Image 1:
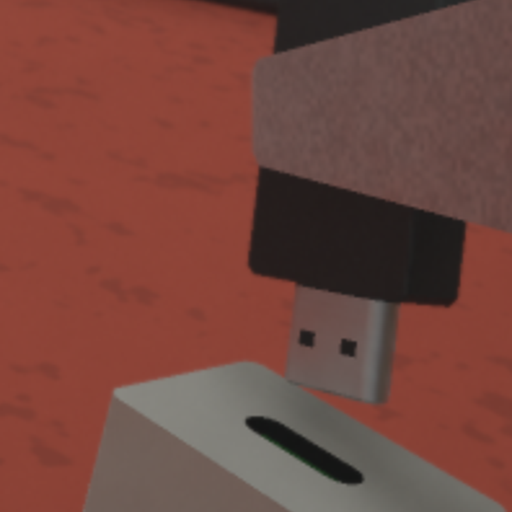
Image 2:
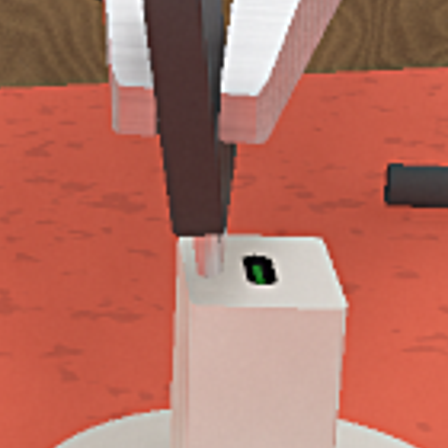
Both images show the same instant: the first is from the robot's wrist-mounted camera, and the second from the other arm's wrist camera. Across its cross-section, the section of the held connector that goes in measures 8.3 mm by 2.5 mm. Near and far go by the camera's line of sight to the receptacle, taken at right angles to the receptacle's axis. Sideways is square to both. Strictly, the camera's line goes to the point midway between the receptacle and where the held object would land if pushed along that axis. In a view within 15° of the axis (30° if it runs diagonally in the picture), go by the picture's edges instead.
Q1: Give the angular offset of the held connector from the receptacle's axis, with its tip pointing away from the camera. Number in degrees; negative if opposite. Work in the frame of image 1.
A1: -17
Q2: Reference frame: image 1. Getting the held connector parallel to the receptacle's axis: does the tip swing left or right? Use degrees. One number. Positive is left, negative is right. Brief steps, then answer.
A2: Tip at (334, 393)
20 mm back along its center line: (369, 99)
If it were straight, that would be at (415, 116)
The difference has a component of 49.8 px left
At about 16.19 px/mm, that's 49.8 / 16.19 = 3.1 mm
Its upper end leans asin(3.1 / 20) = 9° that way, so its tip points right
Answer: 9
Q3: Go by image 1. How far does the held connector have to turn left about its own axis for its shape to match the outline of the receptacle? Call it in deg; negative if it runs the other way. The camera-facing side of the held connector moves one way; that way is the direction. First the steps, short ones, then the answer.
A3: Across its tip, its midline runs from (289, 381) to (382, 405)
Matched to the receptacle, that would run from (283, 381) to (389, 405)
So it's rolled about 9° left
Answer: -9
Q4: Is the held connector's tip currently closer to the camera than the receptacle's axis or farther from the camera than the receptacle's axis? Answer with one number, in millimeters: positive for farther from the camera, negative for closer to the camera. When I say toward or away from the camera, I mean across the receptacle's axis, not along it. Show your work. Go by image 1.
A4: Image 1: tip at (334, 393), receptacle at (303, 449)
Image 2: tip at (212, 254), receptacle at (259, 269)
Let g be the gap along the axis, d the offset away from image 1's camera, and s the offset to the right in image 1
s ≈ 0.9 mm
In image 1 it looks 4.3 mm out along the axis: 0.91 g + 0.42 d = 4.3
In image 2 it looks -4.8 mm across the axis (right is positive): -0.79 d - 0.62 s = -4.8
Solving: g = 2.2 mm, d = 5.4 mm
Answer: 5.4
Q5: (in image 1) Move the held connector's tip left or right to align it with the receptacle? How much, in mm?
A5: left, 0.9 mm
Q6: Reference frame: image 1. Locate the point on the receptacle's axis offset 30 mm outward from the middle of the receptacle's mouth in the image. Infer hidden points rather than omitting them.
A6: (429, 14)
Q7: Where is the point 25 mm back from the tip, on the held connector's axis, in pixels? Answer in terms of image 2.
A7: (186, 30)
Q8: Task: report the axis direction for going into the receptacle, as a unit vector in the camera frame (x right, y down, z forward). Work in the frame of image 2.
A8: [-0.05, 0.89, 0.45]
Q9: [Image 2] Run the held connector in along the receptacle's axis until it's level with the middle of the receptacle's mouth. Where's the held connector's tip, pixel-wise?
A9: (211, 275)
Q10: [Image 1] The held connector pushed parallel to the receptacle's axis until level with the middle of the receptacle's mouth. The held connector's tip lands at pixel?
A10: (326, 422)
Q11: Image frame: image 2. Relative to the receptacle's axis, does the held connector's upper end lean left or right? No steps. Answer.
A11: left
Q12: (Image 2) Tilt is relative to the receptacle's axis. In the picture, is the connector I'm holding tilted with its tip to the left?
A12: No
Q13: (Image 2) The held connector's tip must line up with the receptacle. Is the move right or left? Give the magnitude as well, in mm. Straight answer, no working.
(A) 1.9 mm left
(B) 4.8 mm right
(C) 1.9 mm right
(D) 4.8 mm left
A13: B
